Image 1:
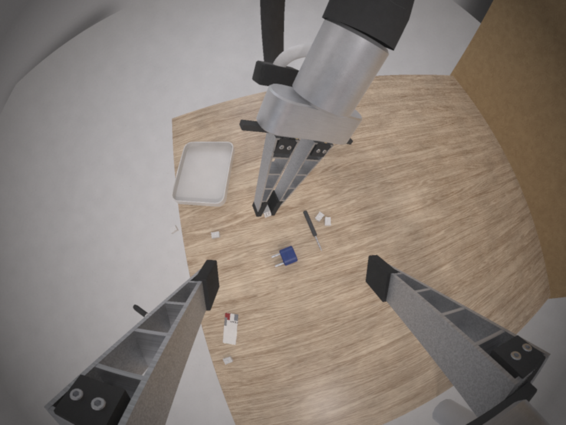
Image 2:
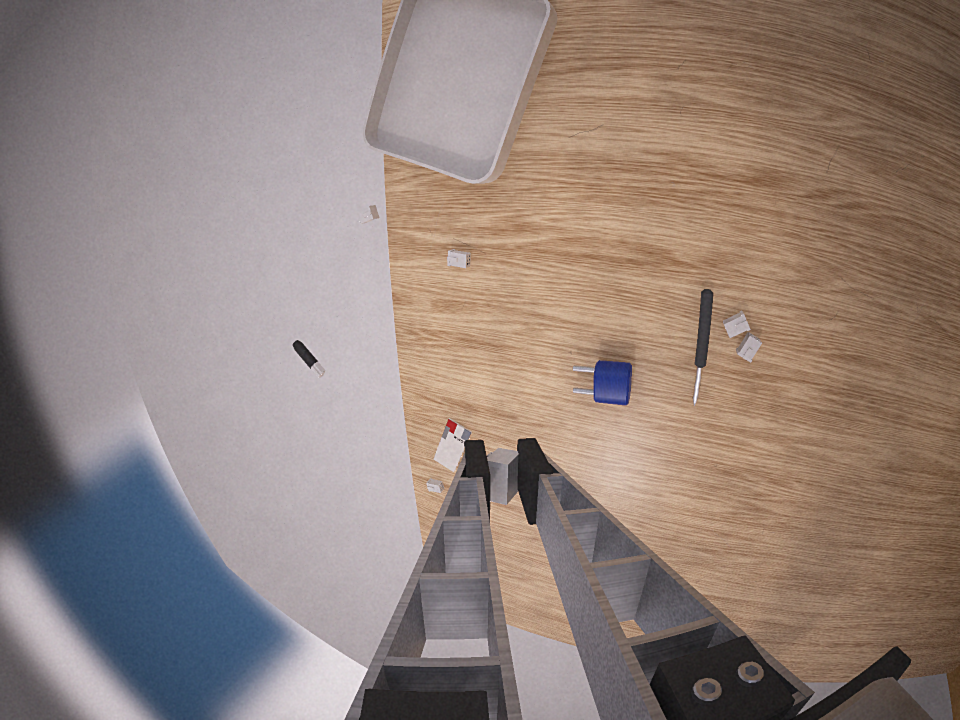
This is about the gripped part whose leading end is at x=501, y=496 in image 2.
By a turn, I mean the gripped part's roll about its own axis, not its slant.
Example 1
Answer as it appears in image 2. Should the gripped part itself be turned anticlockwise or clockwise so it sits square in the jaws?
Anticlockwise
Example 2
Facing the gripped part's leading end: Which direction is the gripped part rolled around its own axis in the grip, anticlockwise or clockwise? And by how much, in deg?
30° anticlockwise
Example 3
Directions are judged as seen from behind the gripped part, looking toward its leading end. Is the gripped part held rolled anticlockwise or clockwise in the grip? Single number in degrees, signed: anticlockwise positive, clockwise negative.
-30
